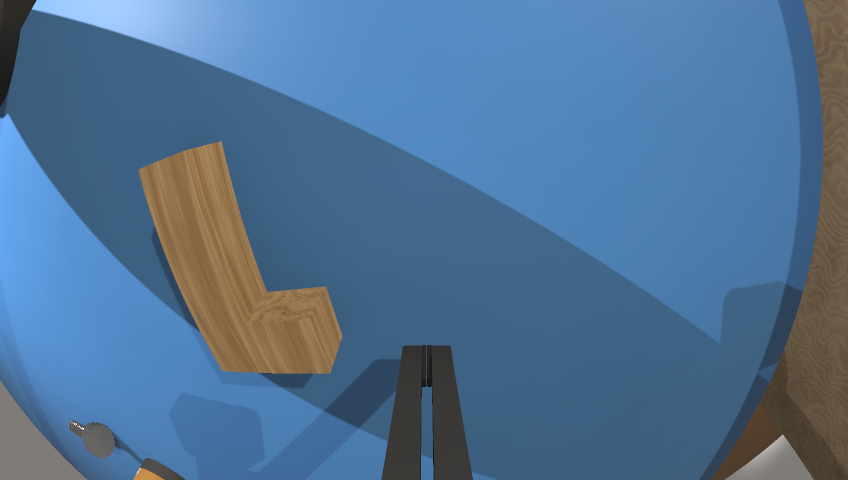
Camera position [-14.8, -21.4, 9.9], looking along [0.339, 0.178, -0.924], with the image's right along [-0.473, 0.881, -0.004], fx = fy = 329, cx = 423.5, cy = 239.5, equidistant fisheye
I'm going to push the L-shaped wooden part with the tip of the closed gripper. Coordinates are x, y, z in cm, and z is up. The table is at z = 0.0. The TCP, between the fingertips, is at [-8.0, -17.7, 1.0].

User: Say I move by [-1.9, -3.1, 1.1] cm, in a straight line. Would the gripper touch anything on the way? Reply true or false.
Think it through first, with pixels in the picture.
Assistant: Path of the gripper's tip: [426, 349] to [361, 289]
Height above the table: 1.0 cm to 2.1 cm
Nothing is in the way.
Answer: false
